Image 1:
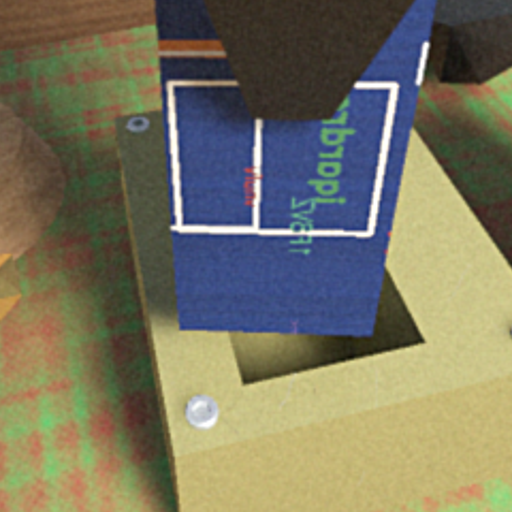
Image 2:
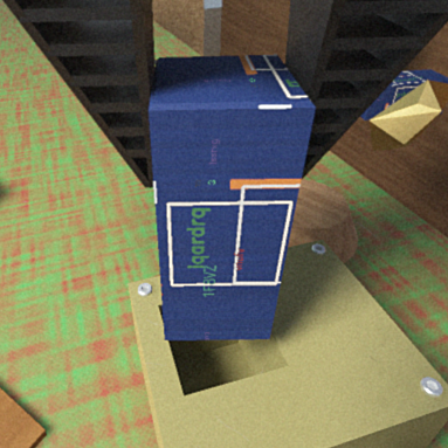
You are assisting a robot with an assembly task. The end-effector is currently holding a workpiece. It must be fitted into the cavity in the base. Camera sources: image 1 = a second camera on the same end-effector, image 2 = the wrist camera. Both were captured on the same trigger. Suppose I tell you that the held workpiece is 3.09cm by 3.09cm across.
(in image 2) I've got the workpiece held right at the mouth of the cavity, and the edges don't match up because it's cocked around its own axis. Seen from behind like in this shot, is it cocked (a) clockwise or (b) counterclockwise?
a
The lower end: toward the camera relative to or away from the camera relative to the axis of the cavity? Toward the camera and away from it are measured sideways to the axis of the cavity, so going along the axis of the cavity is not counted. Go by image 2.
Away
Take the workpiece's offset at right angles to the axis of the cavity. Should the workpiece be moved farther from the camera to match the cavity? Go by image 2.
No
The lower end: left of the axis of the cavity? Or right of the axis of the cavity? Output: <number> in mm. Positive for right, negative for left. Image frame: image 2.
-2.2
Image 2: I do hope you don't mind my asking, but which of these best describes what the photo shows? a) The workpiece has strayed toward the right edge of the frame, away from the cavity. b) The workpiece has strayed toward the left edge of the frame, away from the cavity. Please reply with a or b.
b
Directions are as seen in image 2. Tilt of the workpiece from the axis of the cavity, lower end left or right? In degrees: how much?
1° left
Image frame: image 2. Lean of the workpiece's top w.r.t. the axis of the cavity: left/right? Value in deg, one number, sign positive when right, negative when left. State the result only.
1
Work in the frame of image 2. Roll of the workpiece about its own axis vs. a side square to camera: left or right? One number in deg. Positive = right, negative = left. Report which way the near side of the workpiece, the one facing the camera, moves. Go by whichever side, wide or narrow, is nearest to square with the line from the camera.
6
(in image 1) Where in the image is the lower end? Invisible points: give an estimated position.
[271, 259]
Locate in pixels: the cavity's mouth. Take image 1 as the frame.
[304, 284]
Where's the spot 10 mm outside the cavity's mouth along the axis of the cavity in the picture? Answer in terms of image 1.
[307, 249]
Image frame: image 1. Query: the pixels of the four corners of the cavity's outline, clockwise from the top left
[200, 233], [353, 204], [426, 343], [242, 386]
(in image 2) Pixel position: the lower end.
[212, 299]
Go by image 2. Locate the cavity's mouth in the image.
[218, 333]
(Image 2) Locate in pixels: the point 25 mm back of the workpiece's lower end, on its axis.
[215, 243]
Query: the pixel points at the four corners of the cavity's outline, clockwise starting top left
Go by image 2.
[157, 305], [244, 284], [288, 365], [183, 396]
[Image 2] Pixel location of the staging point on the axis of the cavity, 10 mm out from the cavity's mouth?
[219, 313]
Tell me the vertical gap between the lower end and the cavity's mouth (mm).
9.0
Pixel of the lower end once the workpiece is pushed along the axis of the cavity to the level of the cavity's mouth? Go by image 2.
[212, 316]
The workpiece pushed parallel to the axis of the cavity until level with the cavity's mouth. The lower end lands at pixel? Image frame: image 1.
[270, 290]
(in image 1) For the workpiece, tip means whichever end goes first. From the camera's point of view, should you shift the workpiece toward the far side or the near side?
The far side
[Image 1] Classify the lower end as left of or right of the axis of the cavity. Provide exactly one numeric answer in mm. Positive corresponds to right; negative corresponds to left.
-6.3
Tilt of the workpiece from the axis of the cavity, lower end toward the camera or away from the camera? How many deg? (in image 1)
1° toward
